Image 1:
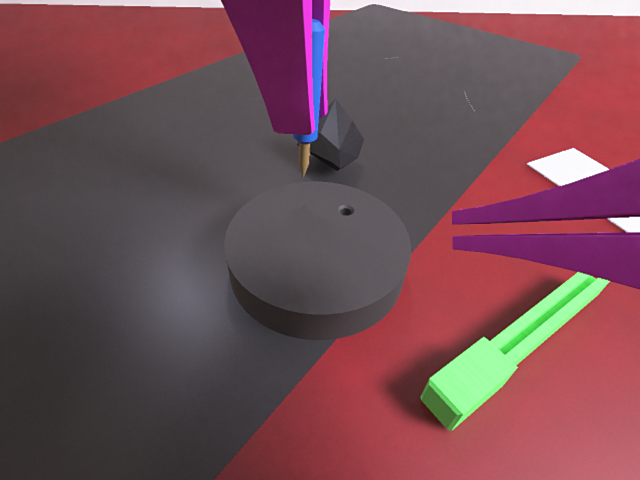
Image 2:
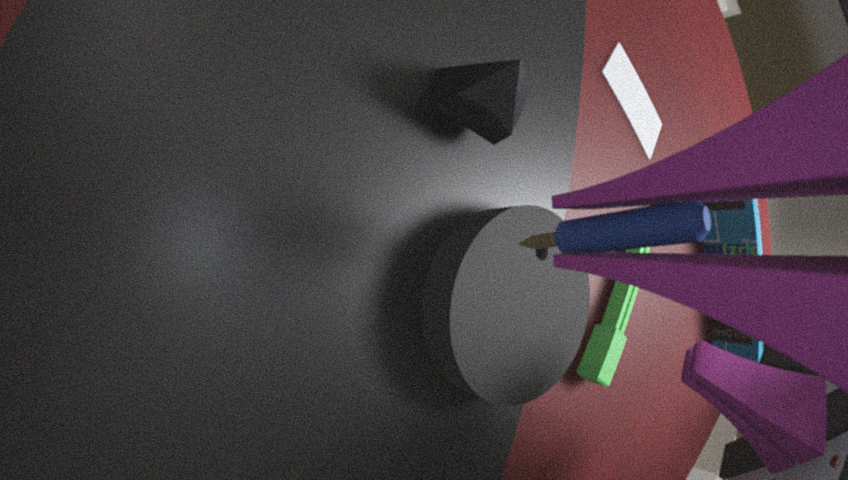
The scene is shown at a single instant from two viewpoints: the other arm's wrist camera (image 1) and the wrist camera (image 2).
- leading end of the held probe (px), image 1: (302, 176)
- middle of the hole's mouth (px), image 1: (346, 210)
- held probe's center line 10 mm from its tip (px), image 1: (304, 154)
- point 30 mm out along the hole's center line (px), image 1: (353, 143)
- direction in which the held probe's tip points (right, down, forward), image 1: [-0.07, 0.76, 0.65]
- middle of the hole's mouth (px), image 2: (541, 251)
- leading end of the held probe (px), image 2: (519, 243)
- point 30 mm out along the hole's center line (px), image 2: (618, 252)
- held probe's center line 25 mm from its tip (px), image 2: (590, 234)
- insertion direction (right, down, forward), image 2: [-0.53, 0.00, 0.85]
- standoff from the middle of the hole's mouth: 8.5 mm
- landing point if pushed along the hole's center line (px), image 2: (499, 243)
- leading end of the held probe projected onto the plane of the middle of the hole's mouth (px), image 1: (302, 193)
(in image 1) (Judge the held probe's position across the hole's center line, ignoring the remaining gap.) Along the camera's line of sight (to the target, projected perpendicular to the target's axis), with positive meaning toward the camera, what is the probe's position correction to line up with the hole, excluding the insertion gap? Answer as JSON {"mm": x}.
{"mm": 8.9}
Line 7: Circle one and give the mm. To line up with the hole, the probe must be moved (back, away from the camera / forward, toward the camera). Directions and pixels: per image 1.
Forward, toward the camera, 8.9 mm
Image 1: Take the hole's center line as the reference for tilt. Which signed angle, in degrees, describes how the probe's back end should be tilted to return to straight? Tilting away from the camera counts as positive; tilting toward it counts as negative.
-5°
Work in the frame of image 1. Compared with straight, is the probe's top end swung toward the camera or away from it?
The top end is swung away from the camera.
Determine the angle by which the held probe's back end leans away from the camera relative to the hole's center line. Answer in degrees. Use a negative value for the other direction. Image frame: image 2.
0
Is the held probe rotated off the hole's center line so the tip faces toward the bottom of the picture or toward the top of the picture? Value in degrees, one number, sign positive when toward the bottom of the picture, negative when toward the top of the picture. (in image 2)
5
